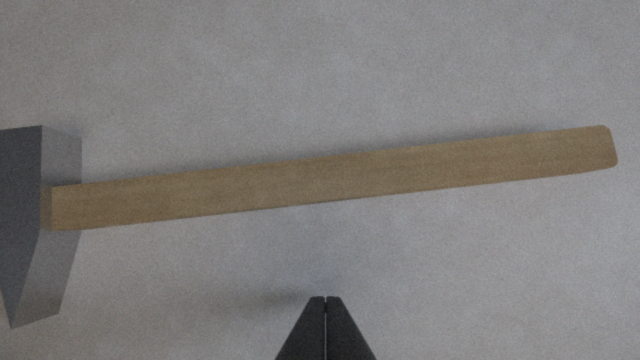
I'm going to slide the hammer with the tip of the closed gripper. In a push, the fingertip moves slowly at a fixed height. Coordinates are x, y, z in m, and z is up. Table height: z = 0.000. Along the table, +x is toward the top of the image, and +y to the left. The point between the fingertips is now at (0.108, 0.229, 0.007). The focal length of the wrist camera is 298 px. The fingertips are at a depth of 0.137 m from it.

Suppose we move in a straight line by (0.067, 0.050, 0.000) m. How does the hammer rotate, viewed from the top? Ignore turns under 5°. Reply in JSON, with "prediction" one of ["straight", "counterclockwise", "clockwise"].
{"prediction": "counterclockwise"}
